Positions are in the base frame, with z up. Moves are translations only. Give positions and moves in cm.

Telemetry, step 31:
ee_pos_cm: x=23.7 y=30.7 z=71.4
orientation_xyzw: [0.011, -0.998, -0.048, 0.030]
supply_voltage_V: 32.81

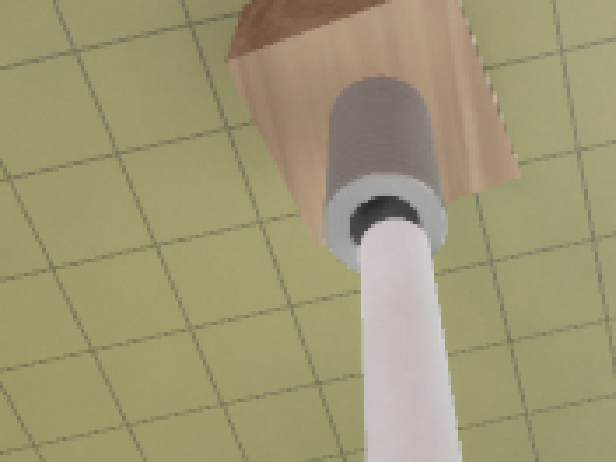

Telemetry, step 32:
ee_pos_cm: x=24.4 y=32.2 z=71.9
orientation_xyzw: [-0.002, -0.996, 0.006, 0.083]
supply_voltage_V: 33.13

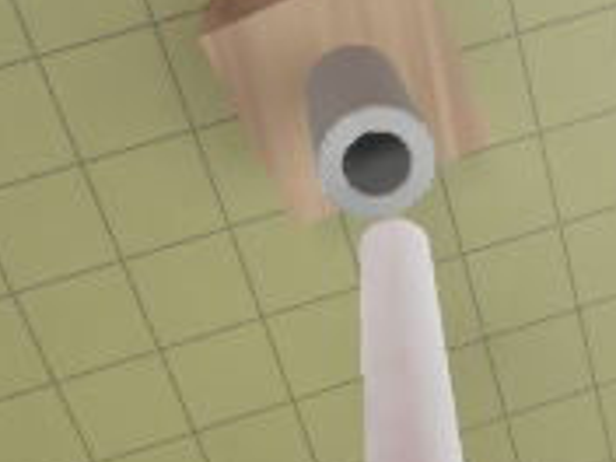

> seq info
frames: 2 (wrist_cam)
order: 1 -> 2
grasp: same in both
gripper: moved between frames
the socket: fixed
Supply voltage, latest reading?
33.13 V
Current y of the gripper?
32.2
